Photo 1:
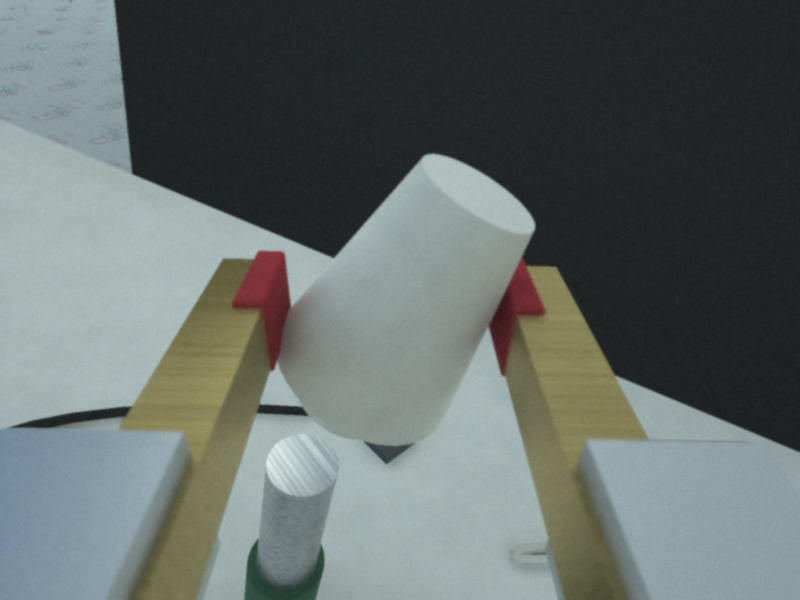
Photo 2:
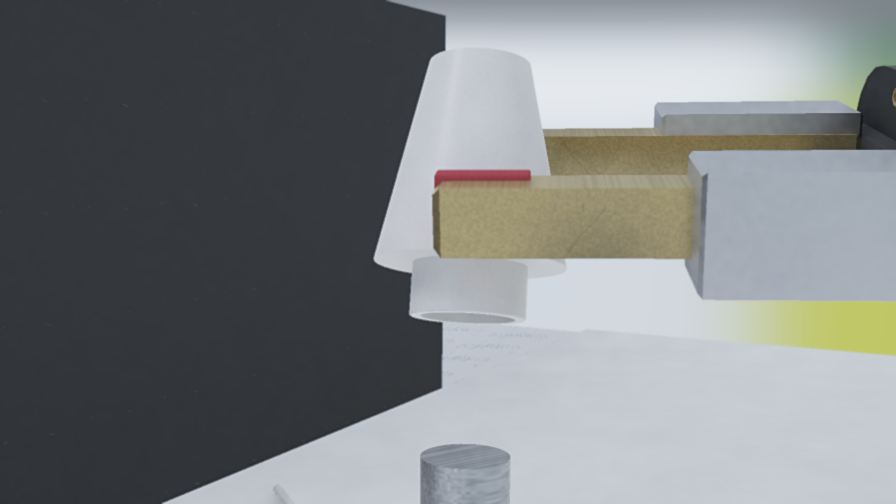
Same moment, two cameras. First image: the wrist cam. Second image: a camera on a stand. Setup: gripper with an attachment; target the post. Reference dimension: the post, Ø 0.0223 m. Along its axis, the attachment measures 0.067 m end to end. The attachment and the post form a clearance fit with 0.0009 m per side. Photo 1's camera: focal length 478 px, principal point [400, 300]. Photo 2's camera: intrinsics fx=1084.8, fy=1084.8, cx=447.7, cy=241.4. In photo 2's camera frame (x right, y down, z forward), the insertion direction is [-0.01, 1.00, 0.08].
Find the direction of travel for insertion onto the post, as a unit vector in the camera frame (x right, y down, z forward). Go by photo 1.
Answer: [-0.22, 0.80, 0.56]
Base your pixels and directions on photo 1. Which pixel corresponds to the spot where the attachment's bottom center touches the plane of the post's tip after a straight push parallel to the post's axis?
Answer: [330, 466]
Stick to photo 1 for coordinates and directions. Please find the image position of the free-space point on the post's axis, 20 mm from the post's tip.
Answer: [310, 421]
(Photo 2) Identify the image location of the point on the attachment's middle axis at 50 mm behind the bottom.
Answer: [477, 126]
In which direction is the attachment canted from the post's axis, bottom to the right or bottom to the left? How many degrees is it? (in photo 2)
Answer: left, 2.2°
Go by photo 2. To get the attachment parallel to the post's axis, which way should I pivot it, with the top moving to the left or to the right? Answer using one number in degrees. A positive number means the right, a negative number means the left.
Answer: -2.2
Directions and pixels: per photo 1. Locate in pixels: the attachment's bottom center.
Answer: [346, 393]
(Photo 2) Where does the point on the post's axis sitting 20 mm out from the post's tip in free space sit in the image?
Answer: [466, 375]
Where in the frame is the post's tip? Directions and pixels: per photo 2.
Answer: [465, 455]
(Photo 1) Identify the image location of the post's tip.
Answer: [303, 463]
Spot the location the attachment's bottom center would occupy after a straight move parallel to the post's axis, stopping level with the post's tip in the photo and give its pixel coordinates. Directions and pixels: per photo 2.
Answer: [466, 446]
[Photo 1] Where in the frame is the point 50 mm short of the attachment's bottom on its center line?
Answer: [438, 254]
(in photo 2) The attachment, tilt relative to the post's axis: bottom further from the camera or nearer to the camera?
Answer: nearer
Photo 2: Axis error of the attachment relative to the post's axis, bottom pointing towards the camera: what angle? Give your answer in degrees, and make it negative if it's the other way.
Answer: 14.8
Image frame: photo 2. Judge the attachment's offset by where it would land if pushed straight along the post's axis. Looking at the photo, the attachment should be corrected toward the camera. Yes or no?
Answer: Yes
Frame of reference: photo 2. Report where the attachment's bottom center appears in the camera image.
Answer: [467, 318]
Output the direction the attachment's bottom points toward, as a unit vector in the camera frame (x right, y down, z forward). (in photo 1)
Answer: [-0.46, 0.71, 0.53]
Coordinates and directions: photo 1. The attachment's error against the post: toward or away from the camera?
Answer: Away
